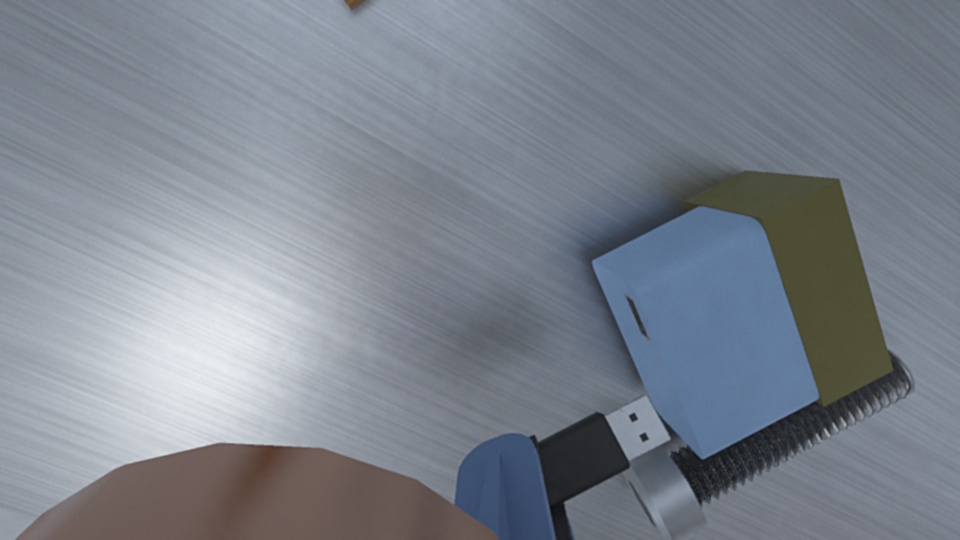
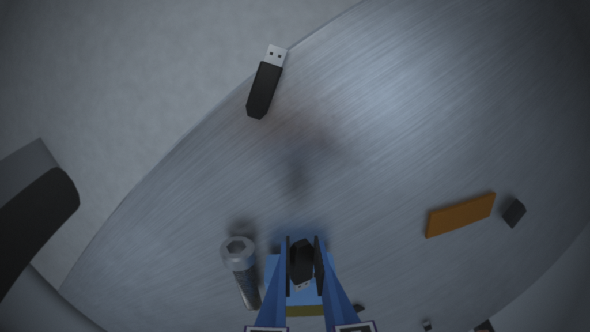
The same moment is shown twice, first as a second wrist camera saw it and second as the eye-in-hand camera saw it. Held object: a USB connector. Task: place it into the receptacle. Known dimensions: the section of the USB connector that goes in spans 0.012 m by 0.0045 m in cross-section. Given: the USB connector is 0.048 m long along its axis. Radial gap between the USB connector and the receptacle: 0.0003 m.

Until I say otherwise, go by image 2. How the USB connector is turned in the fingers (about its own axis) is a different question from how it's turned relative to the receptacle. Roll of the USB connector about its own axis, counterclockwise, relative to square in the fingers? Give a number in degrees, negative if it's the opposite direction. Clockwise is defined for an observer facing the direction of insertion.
27

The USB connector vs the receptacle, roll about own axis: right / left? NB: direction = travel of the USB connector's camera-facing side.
right

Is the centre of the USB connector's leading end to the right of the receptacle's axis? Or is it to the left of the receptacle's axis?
left

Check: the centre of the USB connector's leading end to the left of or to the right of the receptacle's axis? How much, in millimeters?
left, 15.0 mm

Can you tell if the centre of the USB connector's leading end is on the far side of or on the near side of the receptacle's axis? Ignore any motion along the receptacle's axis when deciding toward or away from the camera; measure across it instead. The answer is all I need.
near side

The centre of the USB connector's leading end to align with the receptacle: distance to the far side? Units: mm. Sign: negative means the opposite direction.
20.7
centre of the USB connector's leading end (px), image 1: (656, 416)
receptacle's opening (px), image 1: (637, 317)
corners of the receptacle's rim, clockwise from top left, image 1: (625, 295), (632, 300), (649, 339), (641, 333)
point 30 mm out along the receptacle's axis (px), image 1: (540, 366)
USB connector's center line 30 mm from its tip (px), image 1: (550, 471)
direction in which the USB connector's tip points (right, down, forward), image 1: [0.89, -0.45, 0.03]
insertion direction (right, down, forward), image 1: [0.89, -0.45, 0.03]
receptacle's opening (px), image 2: (321, 274)
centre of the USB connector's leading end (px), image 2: (301, 287)
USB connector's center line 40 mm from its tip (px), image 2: (301, 252)
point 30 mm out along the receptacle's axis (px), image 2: (323, 250)
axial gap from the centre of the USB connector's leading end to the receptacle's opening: 10.1 mm
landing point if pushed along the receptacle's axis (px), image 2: (301, 294)
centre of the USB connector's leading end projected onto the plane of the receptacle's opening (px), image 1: (692, 397)
